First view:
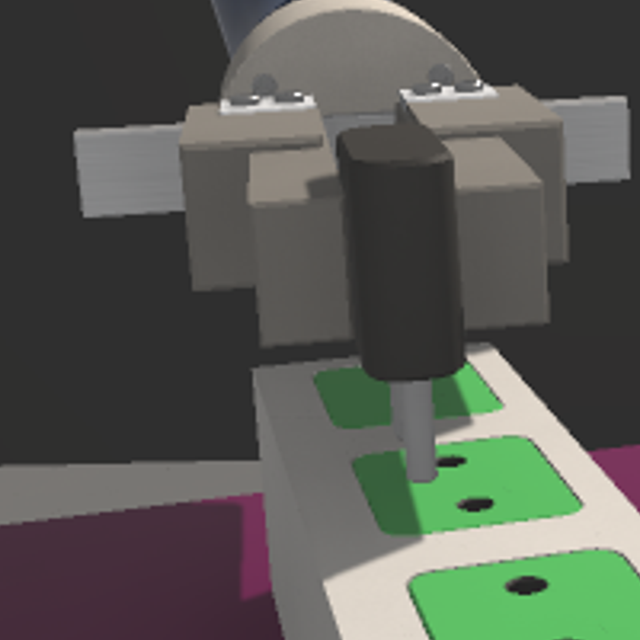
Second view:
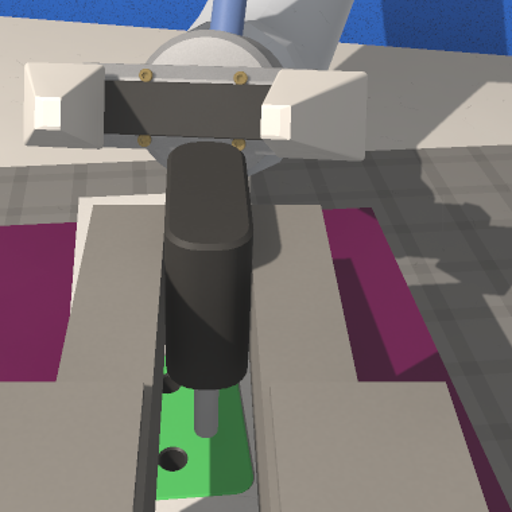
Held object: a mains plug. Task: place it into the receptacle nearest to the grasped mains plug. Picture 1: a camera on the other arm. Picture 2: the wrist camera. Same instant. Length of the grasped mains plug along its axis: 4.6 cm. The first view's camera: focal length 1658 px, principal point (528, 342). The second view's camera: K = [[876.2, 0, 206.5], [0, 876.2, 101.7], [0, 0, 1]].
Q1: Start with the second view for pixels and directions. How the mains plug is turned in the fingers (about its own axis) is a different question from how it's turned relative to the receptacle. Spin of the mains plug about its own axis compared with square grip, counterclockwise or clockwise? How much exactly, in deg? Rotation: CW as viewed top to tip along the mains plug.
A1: counterclockwise, 1°
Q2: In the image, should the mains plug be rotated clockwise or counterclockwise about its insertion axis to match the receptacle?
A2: counterclockwise
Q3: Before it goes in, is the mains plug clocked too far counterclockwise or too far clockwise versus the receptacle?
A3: clockwise
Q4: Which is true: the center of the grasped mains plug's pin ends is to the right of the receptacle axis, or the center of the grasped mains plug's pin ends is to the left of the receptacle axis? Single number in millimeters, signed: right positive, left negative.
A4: +6.9
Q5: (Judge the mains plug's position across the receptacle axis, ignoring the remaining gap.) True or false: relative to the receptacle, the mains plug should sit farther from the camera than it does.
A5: False
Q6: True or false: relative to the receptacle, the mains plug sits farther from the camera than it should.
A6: True
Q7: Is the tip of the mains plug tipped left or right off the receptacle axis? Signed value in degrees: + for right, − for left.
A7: -1
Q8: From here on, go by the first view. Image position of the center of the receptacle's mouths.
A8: (461, 482)
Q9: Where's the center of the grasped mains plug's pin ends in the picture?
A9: (415, 457)
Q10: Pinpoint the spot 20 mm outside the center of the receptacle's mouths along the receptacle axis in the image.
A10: (454, 352)
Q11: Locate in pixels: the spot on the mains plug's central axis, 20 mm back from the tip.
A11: (405, 325)
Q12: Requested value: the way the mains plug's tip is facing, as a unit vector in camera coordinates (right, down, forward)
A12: [0.05, 0.96, 0.28]
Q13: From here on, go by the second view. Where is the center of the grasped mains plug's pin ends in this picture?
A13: (205, 392)
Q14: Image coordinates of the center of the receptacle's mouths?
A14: (170, 419)
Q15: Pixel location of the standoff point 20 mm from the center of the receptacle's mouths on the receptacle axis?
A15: (167, 339)
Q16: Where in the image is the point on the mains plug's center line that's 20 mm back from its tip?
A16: (206, 310)
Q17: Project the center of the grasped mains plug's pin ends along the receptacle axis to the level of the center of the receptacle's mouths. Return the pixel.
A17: (205, 412)
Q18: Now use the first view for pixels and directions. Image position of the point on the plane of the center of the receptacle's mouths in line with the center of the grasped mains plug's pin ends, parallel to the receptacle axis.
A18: (417, 490)
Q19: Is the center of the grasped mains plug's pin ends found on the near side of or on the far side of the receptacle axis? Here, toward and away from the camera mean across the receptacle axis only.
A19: near side
